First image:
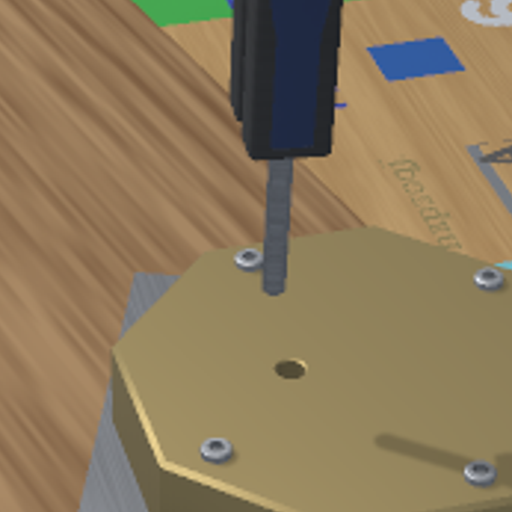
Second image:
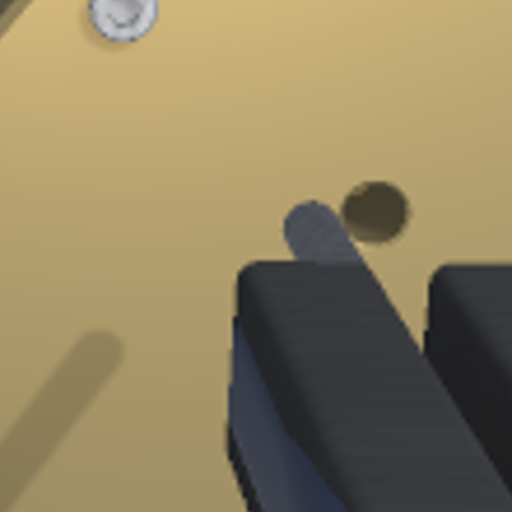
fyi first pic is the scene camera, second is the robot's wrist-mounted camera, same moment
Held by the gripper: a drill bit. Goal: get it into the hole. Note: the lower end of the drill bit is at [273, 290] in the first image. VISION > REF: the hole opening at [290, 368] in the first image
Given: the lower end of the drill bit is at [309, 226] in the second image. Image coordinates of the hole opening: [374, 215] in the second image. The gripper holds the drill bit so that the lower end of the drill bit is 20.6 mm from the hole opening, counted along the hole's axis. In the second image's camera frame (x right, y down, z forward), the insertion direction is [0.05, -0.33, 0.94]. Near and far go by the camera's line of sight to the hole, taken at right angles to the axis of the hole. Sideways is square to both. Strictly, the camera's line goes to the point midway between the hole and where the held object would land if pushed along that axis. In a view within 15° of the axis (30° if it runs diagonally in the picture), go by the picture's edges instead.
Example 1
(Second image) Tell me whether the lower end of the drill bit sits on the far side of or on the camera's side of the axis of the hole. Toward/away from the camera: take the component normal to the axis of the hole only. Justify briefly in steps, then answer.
The second image: leading end at [309, 226], hole at [374, 215]
The first image: leading end at [273, 290], hole at [290, 368]
Let g be the gap along the axis, d the offset away from the second image's camera, and s the offset to the right in the second image
s ≈ -4.1 mm
In the second image it looks -1.3 mm out along the axis: 0.31 g + 0.95 d + 0.03 s = -1.3
In the first image it looks 11.2 mm out along the axis: 0.79 g + 0.41 d + 0.46 s = 11.2
Solving: g = 20.7 mm, d = -8.0 mm
=> Camera's side
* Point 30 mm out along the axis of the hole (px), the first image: [300, 203]
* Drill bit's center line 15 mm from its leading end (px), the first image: [278, 199]
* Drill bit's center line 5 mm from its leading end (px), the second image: [323, 250]
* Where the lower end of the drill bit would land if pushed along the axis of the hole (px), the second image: [273, 145]
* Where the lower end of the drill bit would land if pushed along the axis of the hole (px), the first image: [267, 401]
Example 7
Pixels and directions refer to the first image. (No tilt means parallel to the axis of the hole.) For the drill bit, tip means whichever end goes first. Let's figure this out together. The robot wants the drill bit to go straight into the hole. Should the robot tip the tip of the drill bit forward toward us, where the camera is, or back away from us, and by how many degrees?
Back away from us, 3 degrees.
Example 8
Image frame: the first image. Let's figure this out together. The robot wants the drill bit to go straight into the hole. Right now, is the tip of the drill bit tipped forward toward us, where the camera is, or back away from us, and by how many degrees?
Forward toward us, 3 degrees.
